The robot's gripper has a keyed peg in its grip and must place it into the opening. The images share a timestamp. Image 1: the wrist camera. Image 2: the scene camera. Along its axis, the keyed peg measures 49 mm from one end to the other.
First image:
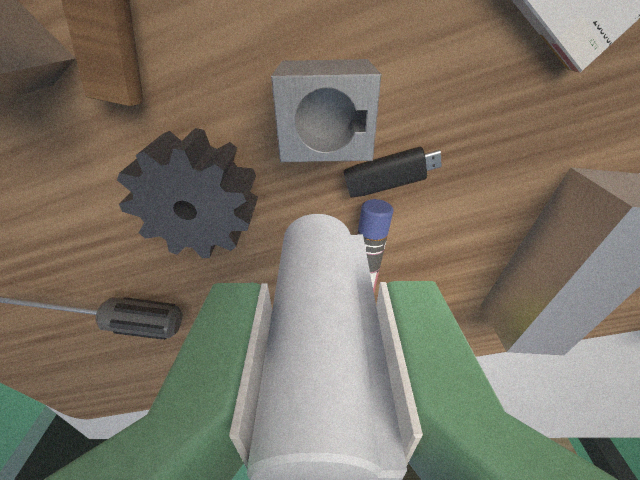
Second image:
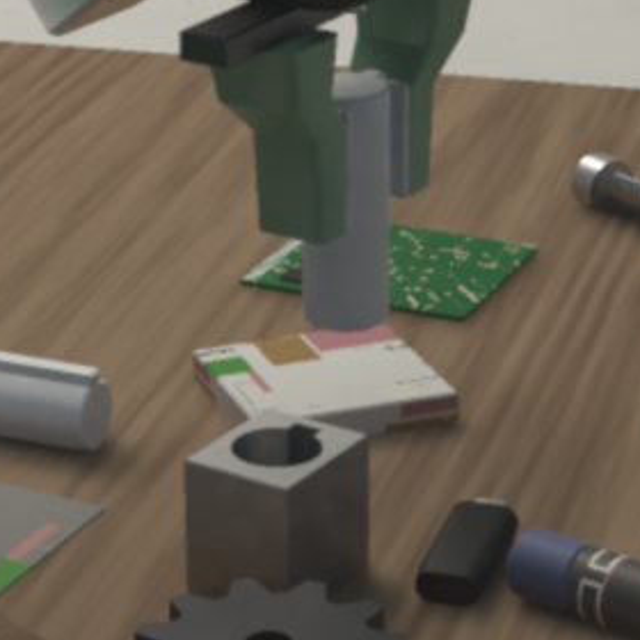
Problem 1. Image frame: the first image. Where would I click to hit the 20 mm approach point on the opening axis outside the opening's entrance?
(327, 146)
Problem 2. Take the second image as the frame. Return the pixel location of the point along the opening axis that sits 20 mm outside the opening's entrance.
(275, 359)
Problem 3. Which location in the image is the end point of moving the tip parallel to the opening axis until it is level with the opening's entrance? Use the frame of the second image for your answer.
(346, 473)
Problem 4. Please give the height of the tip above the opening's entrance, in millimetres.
34.9
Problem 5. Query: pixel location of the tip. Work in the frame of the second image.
(345, 316)
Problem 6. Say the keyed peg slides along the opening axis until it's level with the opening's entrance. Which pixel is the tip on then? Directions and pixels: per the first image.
(318, 178)
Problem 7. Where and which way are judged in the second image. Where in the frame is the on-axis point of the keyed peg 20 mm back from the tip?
(345, 223)
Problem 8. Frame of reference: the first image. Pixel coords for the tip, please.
(317, 240)
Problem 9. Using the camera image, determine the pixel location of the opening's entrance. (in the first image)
(326, 122)
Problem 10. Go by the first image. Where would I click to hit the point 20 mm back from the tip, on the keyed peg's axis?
(316, 302)
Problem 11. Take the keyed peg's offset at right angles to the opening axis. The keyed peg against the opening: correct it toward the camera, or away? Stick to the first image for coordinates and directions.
toward the camera
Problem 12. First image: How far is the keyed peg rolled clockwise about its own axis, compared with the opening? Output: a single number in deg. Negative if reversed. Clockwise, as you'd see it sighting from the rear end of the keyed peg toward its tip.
0
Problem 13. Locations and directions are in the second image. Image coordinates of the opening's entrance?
(277, 447)
